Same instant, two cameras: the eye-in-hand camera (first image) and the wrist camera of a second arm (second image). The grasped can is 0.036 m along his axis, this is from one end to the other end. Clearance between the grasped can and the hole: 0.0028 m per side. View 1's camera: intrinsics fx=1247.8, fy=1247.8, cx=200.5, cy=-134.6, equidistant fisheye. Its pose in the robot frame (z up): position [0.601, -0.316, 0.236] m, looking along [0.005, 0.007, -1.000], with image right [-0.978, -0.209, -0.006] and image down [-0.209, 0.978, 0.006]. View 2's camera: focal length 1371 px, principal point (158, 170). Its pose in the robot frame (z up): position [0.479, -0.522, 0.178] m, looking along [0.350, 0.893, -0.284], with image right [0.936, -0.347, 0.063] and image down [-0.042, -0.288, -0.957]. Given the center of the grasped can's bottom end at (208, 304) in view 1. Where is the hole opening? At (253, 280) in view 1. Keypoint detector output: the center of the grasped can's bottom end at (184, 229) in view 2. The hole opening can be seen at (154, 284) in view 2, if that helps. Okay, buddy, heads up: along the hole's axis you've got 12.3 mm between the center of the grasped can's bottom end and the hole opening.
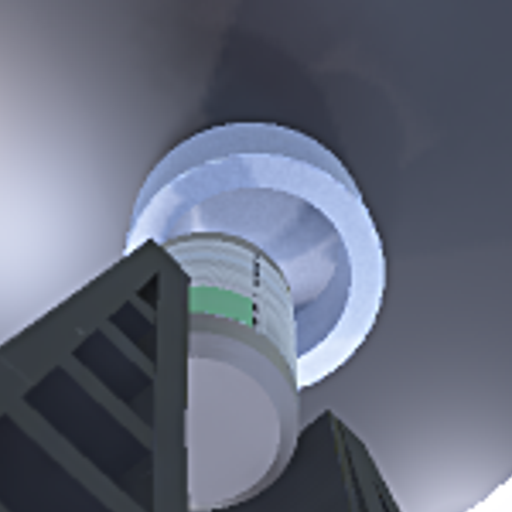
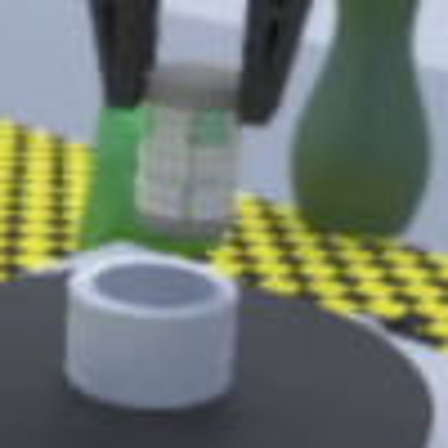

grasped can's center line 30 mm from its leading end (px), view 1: (196, 408)
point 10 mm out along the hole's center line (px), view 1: (256, 304)
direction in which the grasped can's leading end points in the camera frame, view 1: [0.05, -0.04, 1.00]
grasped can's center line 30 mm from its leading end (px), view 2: (195, 94)
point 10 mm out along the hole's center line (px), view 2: (156, 241)
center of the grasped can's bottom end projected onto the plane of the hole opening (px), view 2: (180, 281)
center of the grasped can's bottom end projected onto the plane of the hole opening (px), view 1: (208, 274)

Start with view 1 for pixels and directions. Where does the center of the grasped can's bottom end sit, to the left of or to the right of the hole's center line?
left

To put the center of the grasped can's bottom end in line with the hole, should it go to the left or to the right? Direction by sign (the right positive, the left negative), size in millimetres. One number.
6

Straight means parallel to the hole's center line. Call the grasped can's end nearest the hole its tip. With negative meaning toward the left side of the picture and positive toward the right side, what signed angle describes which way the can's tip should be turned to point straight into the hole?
-3°

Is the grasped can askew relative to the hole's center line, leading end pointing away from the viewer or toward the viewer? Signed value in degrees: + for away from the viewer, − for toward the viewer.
-2

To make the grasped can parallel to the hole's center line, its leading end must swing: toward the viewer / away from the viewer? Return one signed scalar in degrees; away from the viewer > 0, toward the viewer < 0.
2

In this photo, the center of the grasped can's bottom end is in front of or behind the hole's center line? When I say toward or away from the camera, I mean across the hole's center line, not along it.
in front

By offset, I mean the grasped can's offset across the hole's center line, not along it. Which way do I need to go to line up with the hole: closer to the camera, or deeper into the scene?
Deeper into the scene.
